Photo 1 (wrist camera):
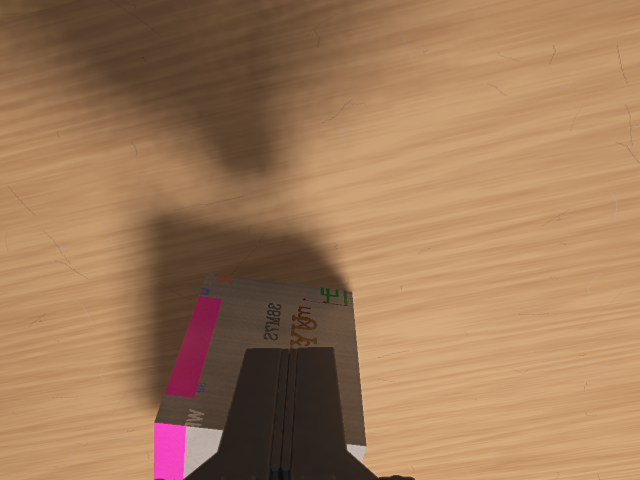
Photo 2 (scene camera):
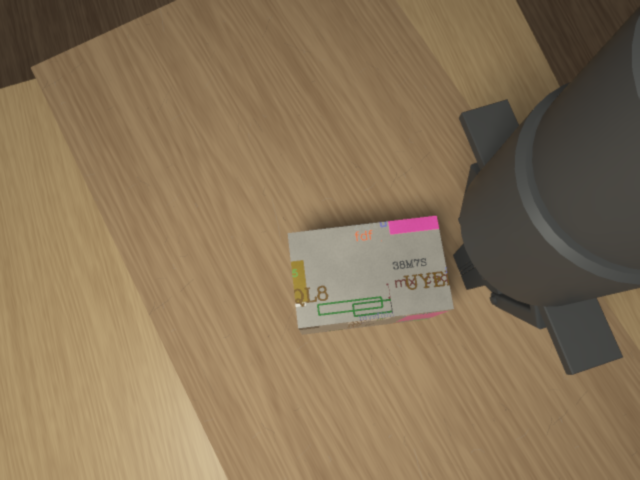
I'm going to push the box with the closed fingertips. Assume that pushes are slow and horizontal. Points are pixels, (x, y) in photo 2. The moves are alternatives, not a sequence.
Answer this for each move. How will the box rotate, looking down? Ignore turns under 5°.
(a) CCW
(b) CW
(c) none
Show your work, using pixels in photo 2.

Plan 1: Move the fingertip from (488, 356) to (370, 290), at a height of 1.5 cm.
Center of mass: (363, 280)
The line of the push goes through the center of mass.
The fingertip meets that side 53° from head-on, so it slides along it, and the force ends up right of the center of mass.
That turns it counterclockwise.
Answer: a

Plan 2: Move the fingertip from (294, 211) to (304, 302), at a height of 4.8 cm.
Center of mass: (363, 280)
Looking along the push, its line passes 4.0 cm right of the center of mass.
Pushing on the right turns it counterclockwise.
Answer: a

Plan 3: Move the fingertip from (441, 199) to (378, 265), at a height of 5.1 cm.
Center of mass: (363, 280)
Looking along the push, its line passes 0.1 cm left of the center of mass.
The fingertip meets that side 51° from head-on, so it slides along it, and the force ends up left of the center of mass.
That turns it clockwise.
Answer: b
